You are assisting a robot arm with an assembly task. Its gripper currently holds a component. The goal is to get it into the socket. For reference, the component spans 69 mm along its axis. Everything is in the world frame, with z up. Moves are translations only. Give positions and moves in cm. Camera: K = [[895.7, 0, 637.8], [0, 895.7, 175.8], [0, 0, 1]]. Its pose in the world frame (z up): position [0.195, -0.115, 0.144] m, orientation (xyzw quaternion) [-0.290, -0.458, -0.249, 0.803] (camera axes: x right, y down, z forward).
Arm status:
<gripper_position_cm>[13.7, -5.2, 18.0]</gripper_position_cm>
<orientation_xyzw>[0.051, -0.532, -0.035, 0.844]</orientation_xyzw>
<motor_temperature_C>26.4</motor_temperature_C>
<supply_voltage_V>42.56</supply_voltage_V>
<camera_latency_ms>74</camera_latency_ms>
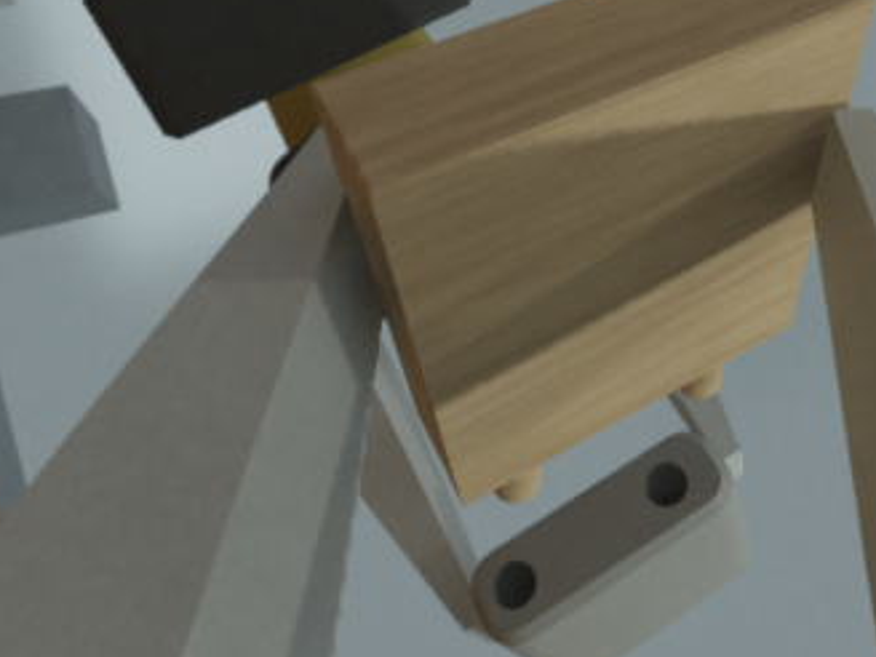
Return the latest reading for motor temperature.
26.4 C
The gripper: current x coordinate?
13.7 cm
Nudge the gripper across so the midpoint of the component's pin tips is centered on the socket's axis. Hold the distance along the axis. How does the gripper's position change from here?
[0.1, 0.4, -1.0]
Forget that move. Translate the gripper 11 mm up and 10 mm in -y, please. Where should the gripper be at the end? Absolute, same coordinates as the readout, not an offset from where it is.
[13.7, -6.2, 19.1]
